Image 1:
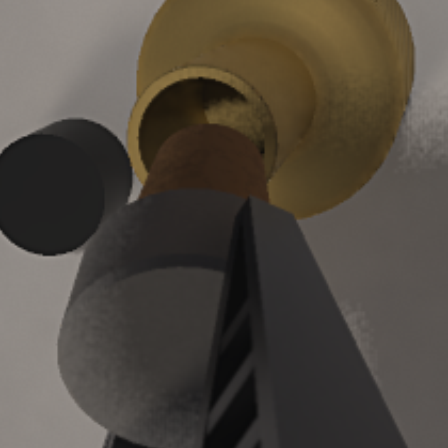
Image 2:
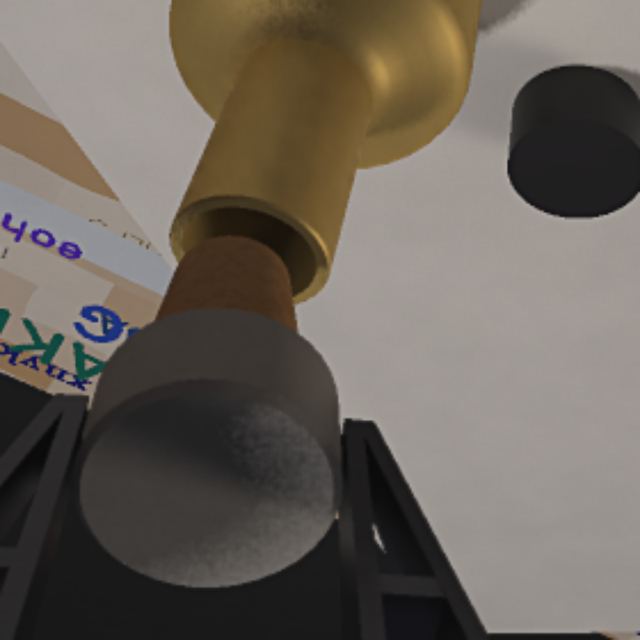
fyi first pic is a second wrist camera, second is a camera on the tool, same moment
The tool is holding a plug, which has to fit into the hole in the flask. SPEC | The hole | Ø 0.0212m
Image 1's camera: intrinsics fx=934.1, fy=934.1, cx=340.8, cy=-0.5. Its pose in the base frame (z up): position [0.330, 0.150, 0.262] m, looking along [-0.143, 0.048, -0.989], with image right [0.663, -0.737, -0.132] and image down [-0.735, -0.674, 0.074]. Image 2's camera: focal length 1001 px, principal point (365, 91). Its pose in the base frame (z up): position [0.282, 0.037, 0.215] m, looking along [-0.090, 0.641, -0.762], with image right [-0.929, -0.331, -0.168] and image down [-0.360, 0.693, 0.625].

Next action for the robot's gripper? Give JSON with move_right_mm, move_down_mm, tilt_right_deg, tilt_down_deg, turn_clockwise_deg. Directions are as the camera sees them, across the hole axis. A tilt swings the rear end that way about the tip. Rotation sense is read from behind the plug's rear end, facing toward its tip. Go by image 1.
{"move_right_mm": -4.2, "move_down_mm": -2.2, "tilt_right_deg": -11, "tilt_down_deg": -18, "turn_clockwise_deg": 0}
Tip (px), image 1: (209, 171)
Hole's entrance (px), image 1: (200, 141)
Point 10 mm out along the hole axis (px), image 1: (182, 156)
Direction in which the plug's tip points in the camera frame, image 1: [-0.06, -0.38, 0.92]
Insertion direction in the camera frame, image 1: [0.13, -0.07, 0.99]
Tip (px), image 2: (231, 286)
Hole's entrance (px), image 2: (248, 256)
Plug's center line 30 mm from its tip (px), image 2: (214, 434)
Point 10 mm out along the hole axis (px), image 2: (231, 307)
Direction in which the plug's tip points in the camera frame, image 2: [-0.06, -0.38, 0.92]
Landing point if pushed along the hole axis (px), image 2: (249, 235)
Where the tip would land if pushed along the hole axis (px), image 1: (225, 156)
